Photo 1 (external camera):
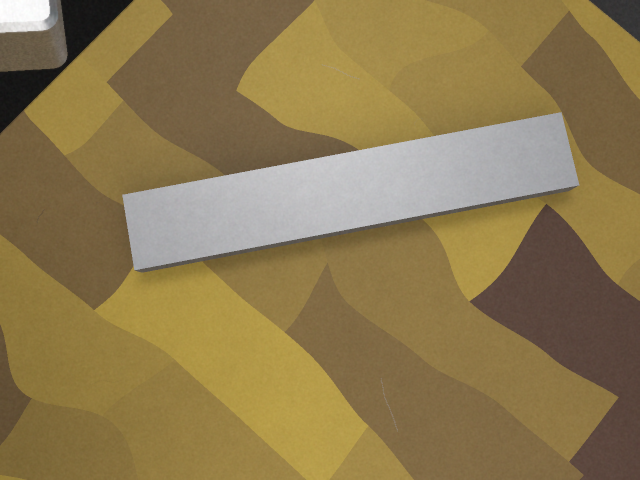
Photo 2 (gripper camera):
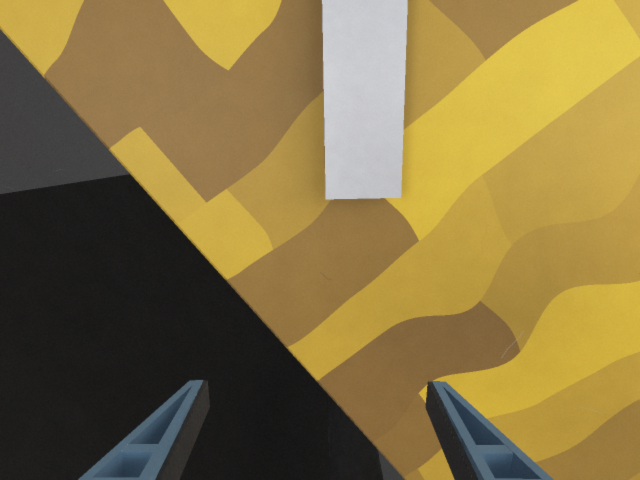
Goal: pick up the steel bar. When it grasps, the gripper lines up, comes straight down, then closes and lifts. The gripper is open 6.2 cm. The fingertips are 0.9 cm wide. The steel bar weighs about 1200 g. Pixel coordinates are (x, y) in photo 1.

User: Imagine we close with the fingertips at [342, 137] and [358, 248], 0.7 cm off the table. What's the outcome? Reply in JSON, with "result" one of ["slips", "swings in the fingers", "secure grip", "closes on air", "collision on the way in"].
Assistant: {"result": "secure grip"}

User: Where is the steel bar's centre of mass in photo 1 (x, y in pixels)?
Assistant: [350, 192]
